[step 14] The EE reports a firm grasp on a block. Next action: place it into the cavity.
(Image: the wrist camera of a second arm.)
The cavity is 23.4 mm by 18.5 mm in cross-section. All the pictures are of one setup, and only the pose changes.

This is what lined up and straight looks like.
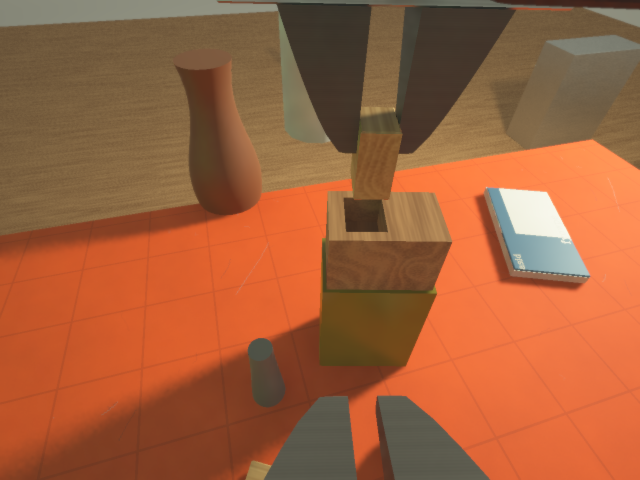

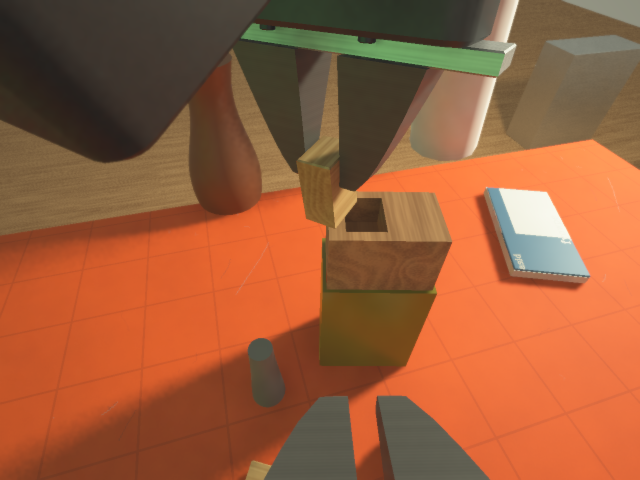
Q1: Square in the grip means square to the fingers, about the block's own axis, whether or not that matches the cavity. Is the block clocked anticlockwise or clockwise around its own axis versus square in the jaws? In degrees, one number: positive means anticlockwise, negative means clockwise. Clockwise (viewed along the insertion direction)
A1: 0
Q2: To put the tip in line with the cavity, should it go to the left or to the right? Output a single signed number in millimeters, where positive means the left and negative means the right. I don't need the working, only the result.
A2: -14.7

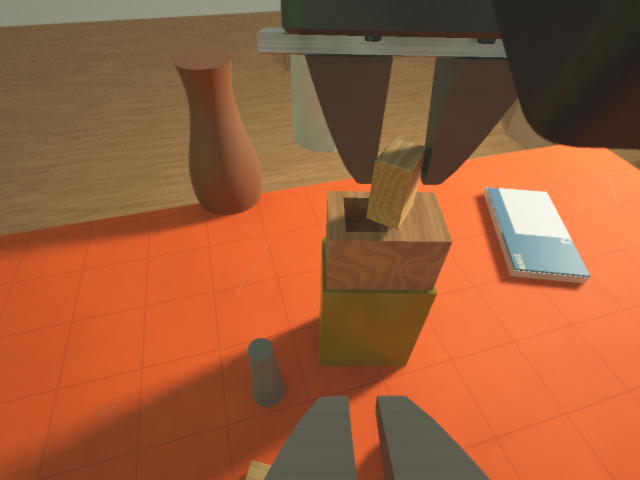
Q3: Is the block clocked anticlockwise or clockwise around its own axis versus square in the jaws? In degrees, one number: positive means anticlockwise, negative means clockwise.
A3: -30
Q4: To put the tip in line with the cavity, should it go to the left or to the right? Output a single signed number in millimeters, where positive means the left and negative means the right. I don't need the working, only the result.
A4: 11.1
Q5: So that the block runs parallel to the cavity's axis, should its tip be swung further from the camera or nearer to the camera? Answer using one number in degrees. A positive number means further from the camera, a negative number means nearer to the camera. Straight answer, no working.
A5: 0

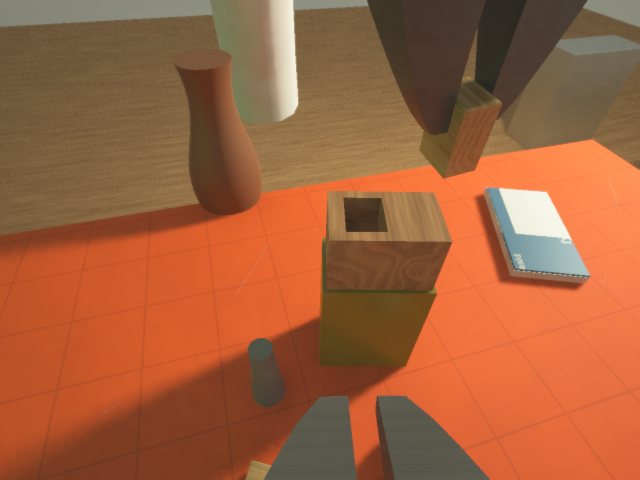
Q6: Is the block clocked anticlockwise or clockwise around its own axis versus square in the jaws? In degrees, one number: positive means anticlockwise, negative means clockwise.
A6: 0
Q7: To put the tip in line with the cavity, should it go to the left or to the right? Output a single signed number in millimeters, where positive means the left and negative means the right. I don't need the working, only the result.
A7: 28.9
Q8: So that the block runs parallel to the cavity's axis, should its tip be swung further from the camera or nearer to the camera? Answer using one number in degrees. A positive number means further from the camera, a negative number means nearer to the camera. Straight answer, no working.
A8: -6

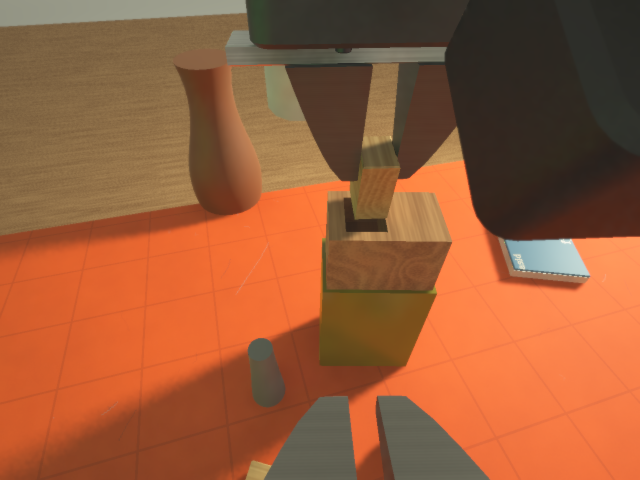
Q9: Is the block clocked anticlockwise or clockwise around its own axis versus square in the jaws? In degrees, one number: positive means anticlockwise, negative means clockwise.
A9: 0
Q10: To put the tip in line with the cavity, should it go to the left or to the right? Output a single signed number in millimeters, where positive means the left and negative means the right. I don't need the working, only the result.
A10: 0.5
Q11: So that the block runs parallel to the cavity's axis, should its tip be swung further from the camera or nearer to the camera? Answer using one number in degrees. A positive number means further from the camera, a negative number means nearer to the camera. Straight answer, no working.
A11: -6

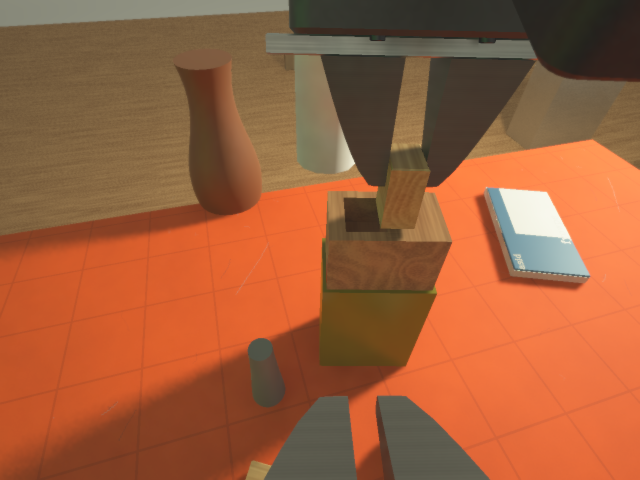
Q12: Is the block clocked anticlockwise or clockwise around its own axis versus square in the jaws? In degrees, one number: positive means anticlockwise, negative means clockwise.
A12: 0
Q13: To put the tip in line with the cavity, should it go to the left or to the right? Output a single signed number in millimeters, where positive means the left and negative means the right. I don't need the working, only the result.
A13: 13.1
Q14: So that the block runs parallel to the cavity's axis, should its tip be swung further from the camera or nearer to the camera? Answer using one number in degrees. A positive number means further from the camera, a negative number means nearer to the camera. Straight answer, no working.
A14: 2

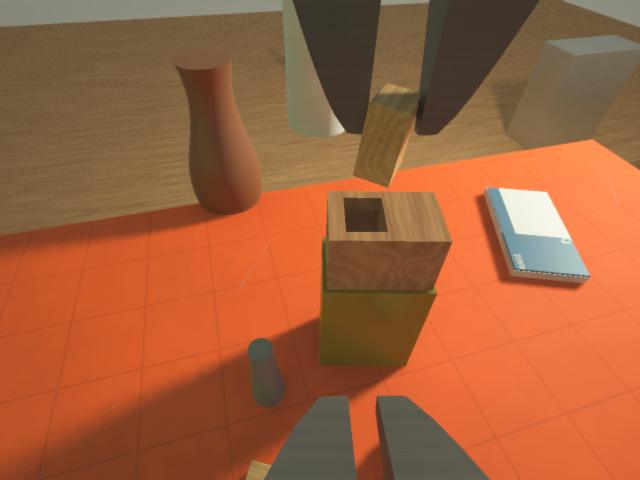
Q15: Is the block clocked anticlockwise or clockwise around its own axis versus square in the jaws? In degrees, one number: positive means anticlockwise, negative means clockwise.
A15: -24
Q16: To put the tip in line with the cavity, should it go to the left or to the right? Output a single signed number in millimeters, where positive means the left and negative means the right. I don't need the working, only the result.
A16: 2.5

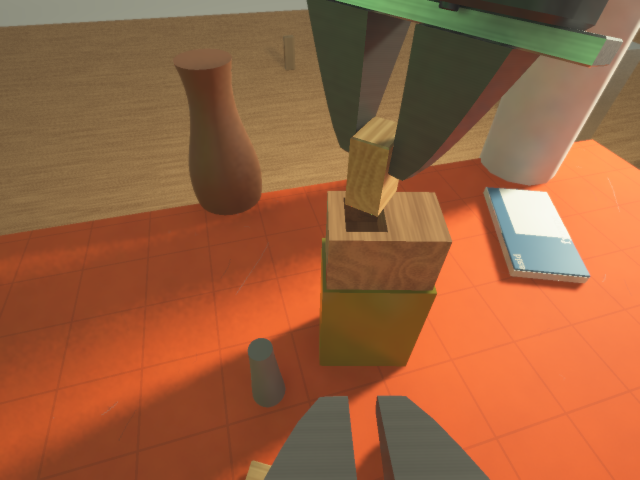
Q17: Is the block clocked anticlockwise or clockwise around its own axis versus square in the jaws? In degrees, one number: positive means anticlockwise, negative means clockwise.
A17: 15
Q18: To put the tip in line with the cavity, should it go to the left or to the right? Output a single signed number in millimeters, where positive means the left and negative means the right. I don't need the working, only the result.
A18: 1.7
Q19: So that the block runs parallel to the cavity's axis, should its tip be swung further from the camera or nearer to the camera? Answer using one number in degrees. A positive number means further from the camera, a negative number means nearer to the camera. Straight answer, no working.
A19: 1
